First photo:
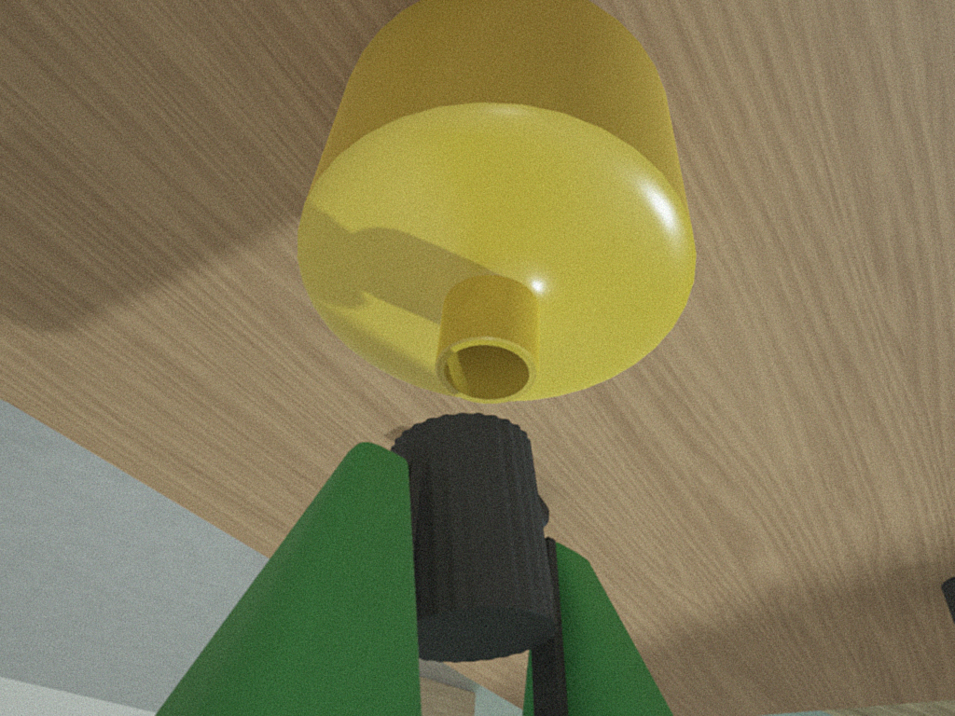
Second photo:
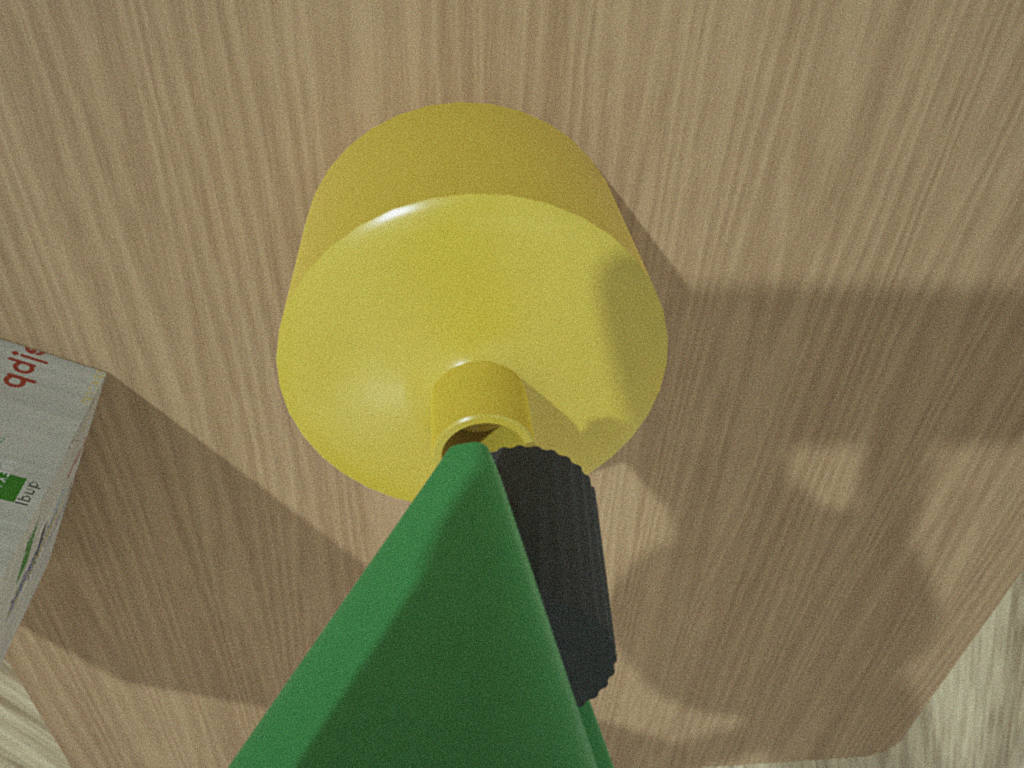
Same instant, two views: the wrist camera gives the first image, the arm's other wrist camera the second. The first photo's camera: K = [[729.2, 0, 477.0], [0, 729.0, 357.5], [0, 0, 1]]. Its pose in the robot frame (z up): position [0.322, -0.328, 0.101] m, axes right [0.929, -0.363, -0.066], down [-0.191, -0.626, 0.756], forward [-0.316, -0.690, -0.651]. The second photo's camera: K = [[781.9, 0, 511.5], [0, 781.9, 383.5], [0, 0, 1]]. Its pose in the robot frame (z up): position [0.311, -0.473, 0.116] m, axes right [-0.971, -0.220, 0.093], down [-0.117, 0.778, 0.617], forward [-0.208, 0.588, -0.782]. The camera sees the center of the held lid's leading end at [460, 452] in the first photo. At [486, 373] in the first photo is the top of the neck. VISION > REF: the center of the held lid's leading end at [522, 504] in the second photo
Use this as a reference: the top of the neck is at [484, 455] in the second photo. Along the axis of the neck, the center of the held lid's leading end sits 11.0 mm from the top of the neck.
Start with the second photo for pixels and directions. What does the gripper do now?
Swing the held lid's tail end 5° right and 7° to the far side, pivoting on its leading end. Shift the held lid 4.4 mm left and 1.0 mm to the far side. Then guide it straight on.
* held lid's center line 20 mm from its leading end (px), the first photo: [472, 599]
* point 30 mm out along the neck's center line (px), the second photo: [502, 643]
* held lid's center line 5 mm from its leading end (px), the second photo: [523, 531]
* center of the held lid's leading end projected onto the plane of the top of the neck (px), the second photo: [514, 446]
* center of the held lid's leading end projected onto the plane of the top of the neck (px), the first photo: [467, 388]

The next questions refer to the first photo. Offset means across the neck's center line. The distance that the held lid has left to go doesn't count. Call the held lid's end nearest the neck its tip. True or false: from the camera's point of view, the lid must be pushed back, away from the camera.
False

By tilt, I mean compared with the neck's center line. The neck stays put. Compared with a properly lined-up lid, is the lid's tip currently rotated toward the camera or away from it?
The tip is rotated 2° toward the camera.
